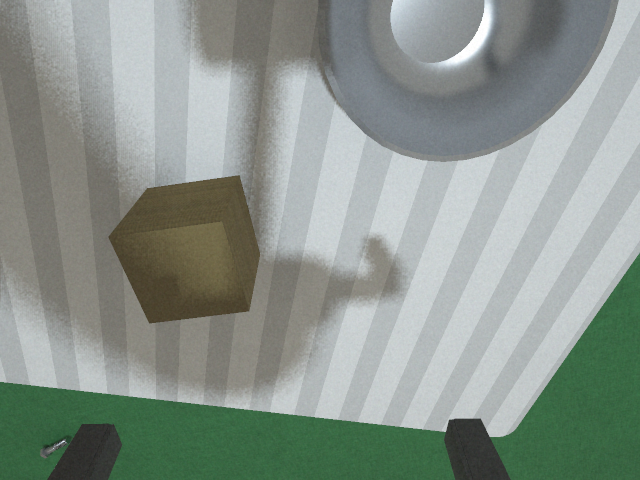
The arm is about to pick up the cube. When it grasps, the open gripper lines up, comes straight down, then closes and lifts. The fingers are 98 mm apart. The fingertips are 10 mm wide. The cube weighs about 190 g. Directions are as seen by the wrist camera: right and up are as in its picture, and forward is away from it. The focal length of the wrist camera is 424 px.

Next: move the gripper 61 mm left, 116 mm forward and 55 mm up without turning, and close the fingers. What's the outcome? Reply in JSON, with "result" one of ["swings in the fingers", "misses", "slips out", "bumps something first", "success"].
{"result": "success"}

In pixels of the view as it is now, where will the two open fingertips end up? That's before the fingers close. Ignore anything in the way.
(108, 245) and (280, 244)

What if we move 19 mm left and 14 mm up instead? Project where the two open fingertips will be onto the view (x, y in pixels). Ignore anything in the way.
(54, 387) and (382, 382)

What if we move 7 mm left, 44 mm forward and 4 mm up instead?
(153, 374) and (397, 370)
